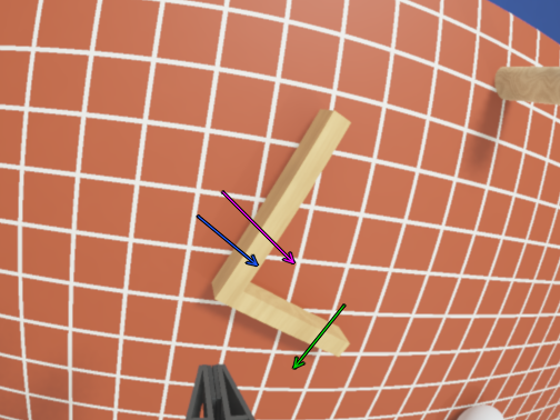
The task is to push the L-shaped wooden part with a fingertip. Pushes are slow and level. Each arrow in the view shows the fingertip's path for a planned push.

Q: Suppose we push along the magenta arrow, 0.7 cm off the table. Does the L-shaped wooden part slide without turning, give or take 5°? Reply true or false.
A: true
